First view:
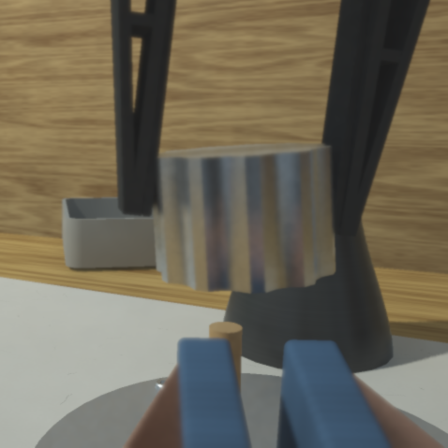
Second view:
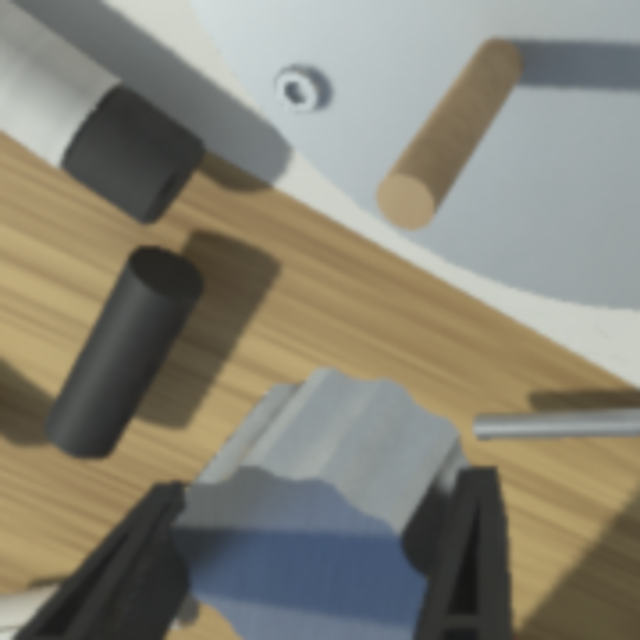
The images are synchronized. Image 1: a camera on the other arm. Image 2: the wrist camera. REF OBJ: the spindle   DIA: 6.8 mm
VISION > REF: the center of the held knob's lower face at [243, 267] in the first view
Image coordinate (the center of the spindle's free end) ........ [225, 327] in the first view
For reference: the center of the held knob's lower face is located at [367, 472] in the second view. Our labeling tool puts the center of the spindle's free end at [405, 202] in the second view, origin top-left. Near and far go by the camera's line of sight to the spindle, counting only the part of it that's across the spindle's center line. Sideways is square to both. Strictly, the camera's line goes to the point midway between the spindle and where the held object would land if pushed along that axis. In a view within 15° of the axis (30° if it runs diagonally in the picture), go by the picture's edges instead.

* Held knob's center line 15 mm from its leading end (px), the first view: [239, 175]
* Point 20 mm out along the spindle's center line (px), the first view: [227, 232]
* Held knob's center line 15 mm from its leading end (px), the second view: [315, 551]
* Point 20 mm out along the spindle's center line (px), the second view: [350, 284]
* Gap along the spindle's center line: 19 mm
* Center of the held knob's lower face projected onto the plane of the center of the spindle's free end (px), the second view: [413, 387]
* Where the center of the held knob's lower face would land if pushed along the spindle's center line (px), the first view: [241, 379]

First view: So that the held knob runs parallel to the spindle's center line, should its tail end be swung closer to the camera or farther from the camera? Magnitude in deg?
Farther, 1.2°

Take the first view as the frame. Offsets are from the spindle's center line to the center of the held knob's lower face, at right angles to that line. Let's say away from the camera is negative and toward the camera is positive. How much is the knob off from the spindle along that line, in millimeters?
+25 mm

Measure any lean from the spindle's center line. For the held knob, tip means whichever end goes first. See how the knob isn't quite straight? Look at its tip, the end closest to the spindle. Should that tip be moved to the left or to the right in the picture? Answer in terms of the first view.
Left

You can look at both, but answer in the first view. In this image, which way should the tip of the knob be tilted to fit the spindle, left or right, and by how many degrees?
Left, 4.0 degrees

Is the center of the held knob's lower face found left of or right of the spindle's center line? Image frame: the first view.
Right
